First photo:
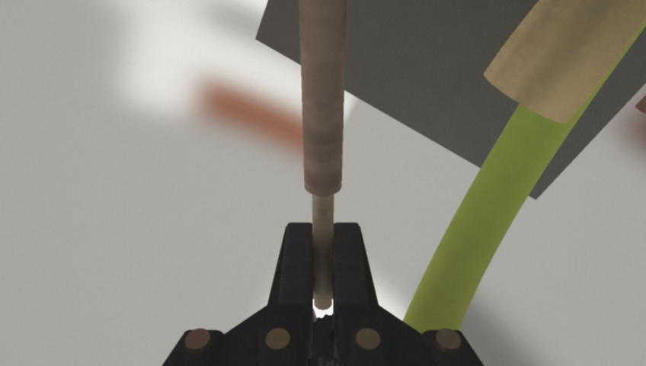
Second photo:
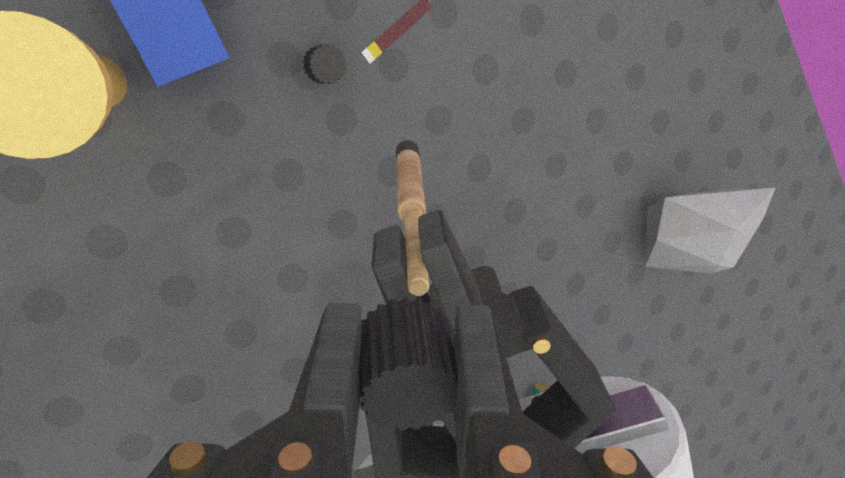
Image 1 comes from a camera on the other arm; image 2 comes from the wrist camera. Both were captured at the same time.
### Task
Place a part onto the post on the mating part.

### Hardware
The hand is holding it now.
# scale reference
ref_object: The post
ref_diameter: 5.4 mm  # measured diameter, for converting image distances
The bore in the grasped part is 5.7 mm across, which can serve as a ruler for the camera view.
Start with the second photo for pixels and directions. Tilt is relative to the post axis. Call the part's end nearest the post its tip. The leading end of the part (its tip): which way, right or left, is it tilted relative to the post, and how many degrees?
Left, 3°

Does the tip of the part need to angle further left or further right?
Further right

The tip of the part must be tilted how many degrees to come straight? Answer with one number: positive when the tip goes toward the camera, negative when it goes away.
-7°

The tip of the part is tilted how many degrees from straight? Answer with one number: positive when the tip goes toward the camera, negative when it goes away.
+7°

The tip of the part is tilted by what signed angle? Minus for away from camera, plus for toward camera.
+7°

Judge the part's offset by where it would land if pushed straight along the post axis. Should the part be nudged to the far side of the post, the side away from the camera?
No

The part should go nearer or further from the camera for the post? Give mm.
Nearer, 2.6 mm.

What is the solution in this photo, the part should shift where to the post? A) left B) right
B

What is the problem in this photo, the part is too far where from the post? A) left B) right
A
